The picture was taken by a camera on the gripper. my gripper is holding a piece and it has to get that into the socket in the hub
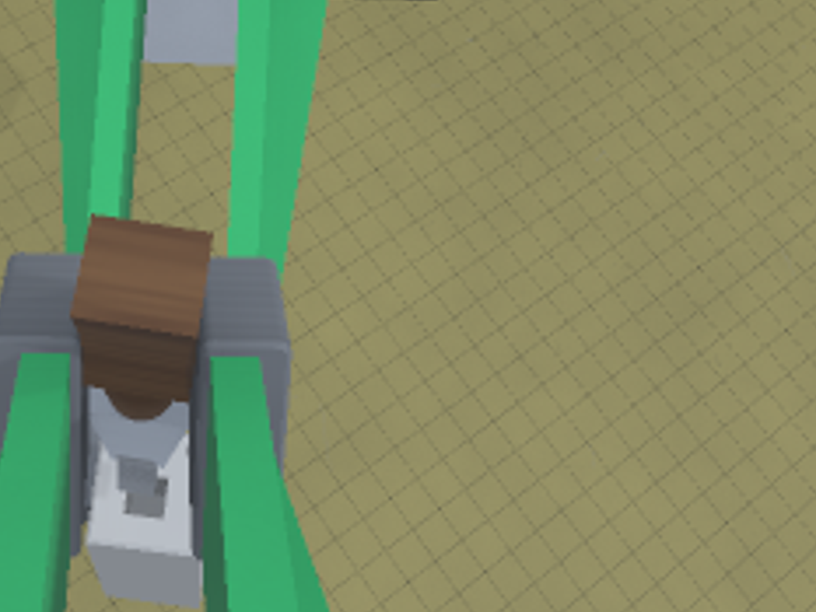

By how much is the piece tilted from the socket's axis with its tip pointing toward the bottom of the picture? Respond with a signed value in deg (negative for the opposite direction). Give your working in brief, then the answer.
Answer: Tip at (138, 476)
50 mm back along its center line: (141, 343)
If it were straight, that would be at (117, 348)
The difference has a component of 5.2 px toward the top of the picture
At about 9.62 px/mm, that's 5.2 / 9.62 = 0.5 mm
Its tail end leans asin(0.5 / 50) = 1° that way, so its tip points toward the bottom of the picture
So: 1
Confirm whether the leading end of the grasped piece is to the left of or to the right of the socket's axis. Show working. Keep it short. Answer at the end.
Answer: Tip at (138, 476), socket at (145, 495)
Gap along the axis ≈ 5.8 mm
Pushed straight in, it lands at (140, 486)
Its miss has a component of 5.5 px left
Scale that way ≈ 7.35 px/mm
Offset = 5.5 / 7.35 = 0.7 mm
So: left
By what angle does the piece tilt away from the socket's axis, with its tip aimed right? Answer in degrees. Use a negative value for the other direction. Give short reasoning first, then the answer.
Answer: Tip at (138, 476)
50 mm back along its center line: (141, 343)
If it were straight, that would be at (117, 348)
The difference has a component of 24.1 px right
At about 10.06 px/mm, that's 24.1 / 10.06 = 2.4 mm
Its tail end leans asin(2.4 / 50) = 3° that way, so its tip points left
So: -3
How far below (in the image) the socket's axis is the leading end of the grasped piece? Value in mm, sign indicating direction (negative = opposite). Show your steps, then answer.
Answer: Tip at (138, 476), socket at (145, 495)
Gap along the axis ≈ 5.8 mm
Pushed straight in, it lands at (140, 486)
Its miss has a component of 9.2 px toward the top of the picture
Scale that way ≈ 7.42 px/mm
Offset = 9.2 / 7.42 = 1.2 mm
So: -1.2
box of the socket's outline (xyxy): [123, 473, 168, 518]
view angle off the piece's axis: 15°
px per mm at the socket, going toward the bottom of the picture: 7.4
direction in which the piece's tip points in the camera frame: [0.00, 0.50, 0.87]
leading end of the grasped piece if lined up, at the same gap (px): (144, 485)
